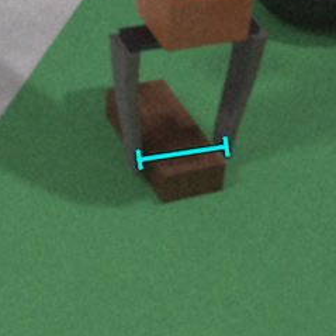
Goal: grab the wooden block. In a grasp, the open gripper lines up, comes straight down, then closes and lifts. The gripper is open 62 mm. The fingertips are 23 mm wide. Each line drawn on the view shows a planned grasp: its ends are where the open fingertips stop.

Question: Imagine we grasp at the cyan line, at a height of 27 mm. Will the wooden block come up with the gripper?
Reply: No
